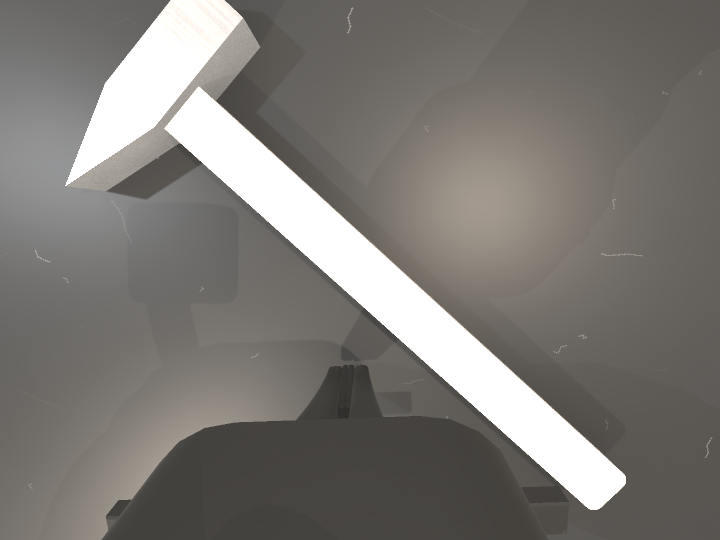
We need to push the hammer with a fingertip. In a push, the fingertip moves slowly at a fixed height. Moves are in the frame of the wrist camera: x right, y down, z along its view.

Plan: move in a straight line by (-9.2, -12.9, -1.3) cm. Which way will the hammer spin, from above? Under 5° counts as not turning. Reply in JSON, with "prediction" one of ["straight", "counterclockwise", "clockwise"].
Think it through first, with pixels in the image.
The push goes from (348, 372) to (120, 62).
In the image, it goes mostly up.
The center of mass is at (207, 120).
The push's line passes left of the center of mass.
Pushing up, left of the center of mass, turns it clockwise.
Answer: {"prediction": "clockwise"}
